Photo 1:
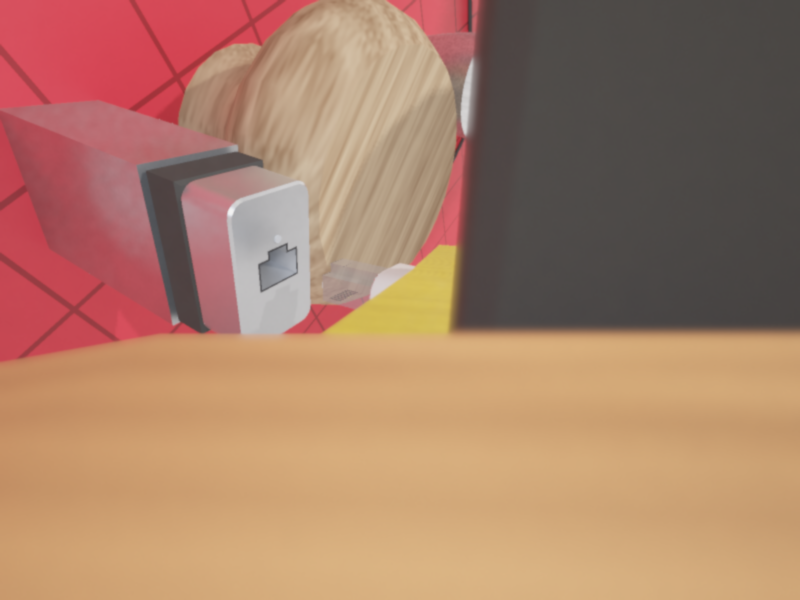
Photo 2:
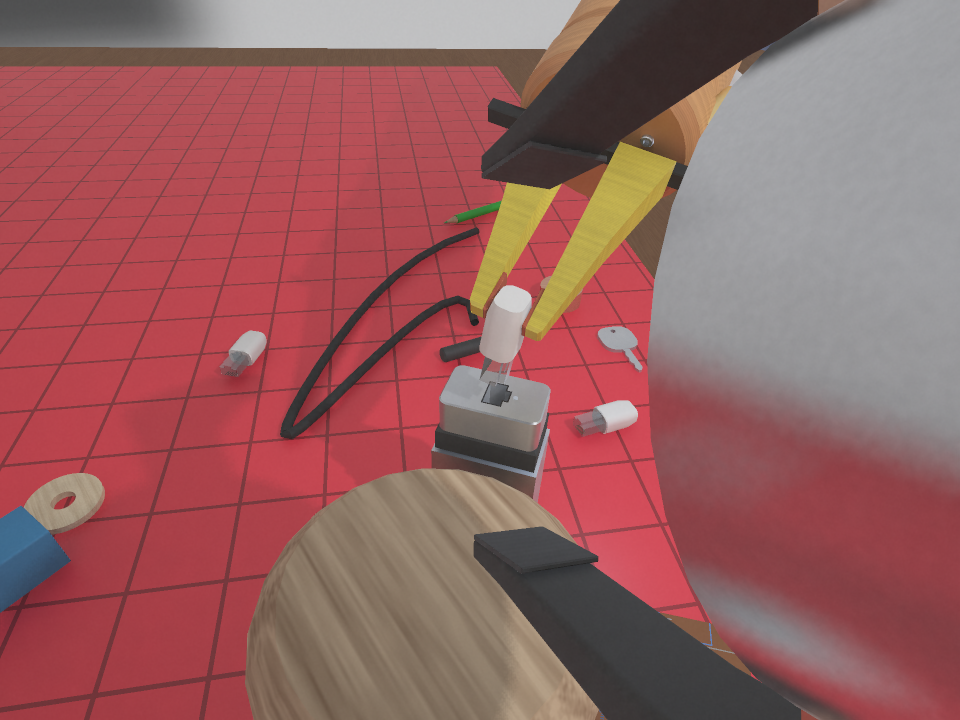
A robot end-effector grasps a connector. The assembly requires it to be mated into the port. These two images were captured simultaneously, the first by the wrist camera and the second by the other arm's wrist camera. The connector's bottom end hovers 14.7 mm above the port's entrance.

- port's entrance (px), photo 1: (279, 269)
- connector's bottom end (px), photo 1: (336, 281)
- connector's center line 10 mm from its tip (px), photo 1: (369, 289)
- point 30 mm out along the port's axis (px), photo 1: (373, 312)
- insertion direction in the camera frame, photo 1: [-0.84, -0.36, 0.41]
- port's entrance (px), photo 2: (495, 393)
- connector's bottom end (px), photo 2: (493, 374)
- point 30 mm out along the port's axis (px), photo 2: (499, 335)
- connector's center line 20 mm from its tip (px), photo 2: (502, 337)
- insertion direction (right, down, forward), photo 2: [-0.04, 0.77, 0.64]
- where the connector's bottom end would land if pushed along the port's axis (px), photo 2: (491, 402)
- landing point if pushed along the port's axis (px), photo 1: (293, 262)
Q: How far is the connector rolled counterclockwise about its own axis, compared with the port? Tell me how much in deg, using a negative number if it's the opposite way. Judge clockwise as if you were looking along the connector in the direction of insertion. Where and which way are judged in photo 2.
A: -8
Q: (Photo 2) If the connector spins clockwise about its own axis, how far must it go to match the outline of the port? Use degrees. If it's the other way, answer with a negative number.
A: -8
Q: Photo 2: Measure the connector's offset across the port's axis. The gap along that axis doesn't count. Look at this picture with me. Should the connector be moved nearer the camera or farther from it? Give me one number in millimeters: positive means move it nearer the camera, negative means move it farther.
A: -5.1 mm
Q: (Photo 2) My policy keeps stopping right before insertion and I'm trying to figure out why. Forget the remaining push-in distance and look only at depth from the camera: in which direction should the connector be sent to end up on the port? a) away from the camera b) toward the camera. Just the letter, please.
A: a
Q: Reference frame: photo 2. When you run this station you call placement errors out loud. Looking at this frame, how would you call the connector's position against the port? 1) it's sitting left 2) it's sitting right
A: 1
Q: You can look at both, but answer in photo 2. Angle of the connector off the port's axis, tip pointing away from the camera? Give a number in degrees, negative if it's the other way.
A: 5
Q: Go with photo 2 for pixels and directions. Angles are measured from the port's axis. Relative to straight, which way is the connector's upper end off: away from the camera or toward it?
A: Its upper end is off toward the camera.
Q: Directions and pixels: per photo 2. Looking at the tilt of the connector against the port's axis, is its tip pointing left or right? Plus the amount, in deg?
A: 7 deg left
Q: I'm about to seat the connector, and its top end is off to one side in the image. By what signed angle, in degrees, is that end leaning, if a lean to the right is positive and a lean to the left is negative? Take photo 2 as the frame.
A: 7°
